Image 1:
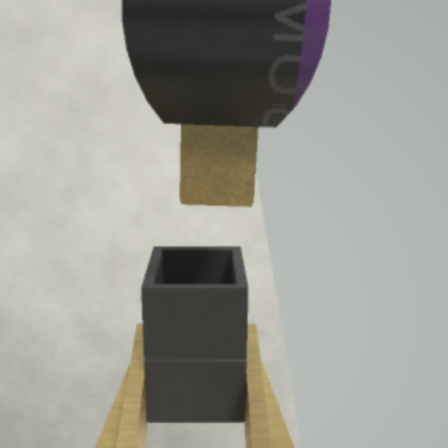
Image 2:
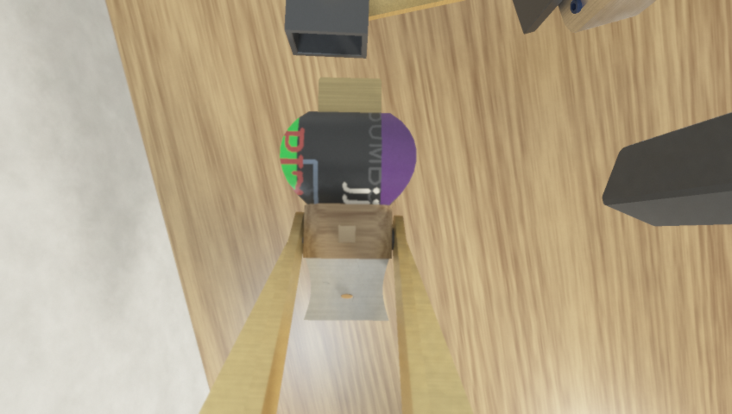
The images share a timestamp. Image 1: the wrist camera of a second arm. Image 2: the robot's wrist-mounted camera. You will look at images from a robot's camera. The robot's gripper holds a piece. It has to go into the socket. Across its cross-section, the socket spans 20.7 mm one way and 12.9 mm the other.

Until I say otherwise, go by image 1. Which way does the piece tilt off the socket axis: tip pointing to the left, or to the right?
left

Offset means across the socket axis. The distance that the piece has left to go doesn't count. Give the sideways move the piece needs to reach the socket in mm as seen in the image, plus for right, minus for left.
-3 mm

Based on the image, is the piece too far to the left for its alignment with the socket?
No

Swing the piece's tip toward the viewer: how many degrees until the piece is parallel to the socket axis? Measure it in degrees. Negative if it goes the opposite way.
+1.2

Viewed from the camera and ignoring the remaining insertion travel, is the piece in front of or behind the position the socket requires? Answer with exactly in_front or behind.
in_front

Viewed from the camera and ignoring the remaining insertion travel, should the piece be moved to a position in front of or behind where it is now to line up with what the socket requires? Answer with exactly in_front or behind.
behind
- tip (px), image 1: [215, 193]
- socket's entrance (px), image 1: [196, 264]
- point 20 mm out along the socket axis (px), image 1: [195, 144]
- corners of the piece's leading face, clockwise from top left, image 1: [185, 181], [244, 183], [251, 207], [181, 204]
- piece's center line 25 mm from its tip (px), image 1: [222, 11]
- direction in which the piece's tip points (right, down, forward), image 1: [-0.03, 0.92, 0.38]
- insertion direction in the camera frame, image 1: [0.00, 0.93, 0.36]
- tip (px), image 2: [350, 84]
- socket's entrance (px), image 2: [328, 45]
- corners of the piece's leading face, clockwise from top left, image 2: [320, 77], [380, 78], [378, 91], [323, 90]
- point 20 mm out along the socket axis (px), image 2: [325, 107]
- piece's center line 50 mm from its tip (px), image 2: [347, 251]
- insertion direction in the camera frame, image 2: [0.03, -1.00, 0.07]
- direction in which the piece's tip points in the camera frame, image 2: [0.01, -0.99, 0.10]
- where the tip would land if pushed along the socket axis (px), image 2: [352, 41]
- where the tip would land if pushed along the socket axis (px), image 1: [215, 278]

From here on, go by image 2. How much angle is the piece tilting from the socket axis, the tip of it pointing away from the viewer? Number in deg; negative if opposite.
+2.0

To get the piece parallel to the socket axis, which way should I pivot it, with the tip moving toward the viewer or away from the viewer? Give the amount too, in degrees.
toward, 2.0°
